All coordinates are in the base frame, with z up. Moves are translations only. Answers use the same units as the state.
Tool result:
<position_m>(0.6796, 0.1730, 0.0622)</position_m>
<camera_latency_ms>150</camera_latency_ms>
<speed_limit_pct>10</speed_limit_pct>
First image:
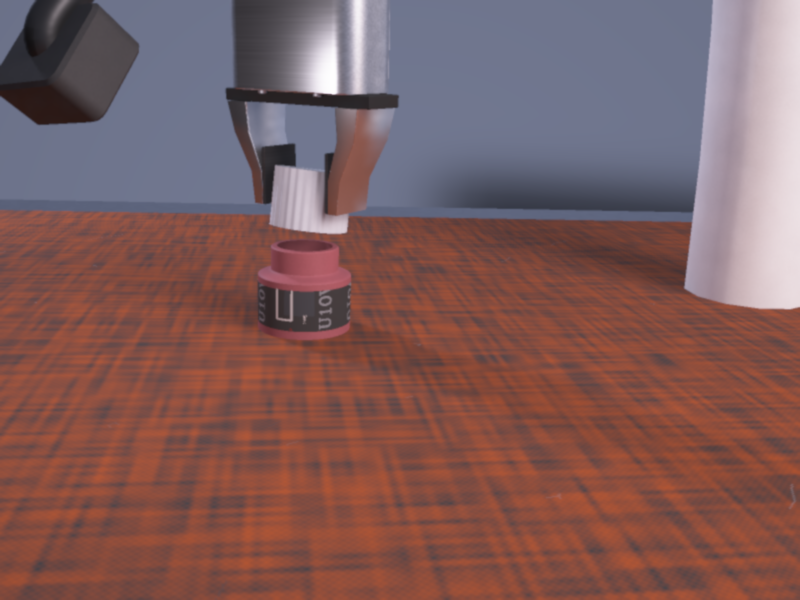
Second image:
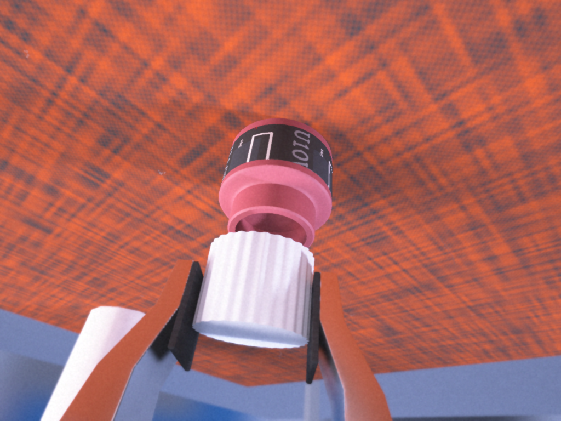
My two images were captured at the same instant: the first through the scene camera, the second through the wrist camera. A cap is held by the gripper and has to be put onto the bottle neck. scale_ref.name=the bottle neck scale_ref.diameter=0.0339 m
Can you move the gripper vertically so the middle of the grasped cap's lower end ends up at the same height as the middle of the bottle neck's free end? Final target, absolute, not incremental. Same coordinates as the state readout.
(0.6796, 0.1730, 0.0529)
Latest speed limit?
10%
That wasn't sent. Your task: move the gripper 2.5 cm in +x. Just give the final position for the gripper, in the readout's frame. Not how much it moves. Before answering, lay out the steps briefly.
Now at (0.6796, 0.1730, 0.0622)
Move by (0.0250, 0.0000, 0.0000)
x: 0.6796 + 0.0250 = 0.7046
y: 0.1730 + 0.0000 = 0.1730
z: 0.0622 + 0.0000 = 0.0622
Final answer: (0.7046, 0.1730, 0.0622)
